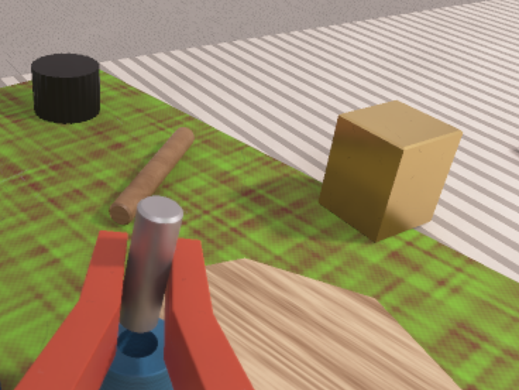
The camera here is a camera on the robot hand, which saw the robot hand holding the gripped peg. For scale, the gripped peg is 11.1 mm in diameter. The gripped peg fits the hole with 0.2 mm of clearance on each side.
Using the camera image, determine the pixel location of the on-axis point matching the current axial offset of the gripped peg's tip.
(138, 321)

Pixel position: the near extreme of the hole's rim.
(136, 357)

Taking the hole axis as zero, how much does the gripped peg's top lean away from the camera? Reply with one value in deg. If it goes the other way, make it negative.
0

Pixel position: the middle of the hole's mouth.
(137, 342)

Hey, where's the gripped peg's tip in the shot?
(137, 319)

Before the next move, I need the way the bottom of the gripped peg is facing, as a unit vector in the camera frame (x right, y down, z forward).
[-0.16, 0.80, 0.57]

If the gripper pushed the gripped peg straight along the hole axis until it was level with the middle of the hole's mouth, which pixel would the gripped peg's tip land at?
(136, 340)

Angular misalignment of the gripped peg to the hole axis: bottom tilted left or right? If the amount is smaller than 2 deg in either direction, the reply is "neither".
Left

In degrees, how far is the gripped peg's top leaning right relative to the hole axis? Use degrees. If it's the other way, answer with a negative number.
7

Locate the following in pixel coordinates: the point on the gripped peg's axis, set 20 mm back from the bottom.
(149, 262)

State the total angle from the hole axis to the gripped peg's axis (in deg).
7

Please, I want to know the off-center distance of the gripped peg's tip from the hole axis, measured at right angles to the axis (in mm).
1
